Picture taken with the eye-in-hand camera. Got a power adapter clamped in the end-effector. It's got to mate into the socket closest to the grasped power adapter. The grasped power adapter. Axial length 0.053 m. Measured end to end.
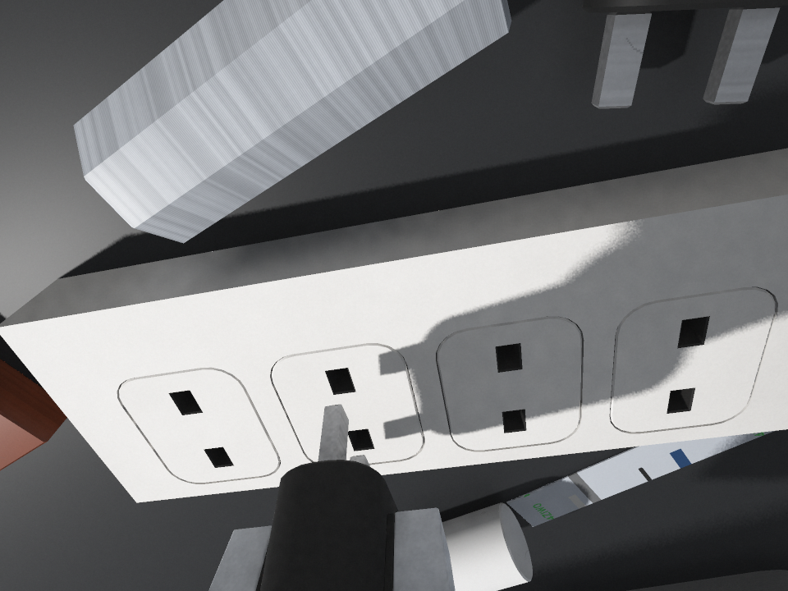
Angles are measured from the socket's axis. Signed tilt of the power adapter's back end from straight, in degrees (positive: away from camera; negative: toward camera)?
+7.8°
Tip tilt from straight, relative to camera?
7.8° toward the camera.
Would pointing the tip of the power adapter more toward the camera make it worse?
Yes
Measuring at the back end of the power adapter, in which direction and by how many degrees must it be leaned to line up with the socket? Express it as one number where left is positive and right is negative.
+2.9°
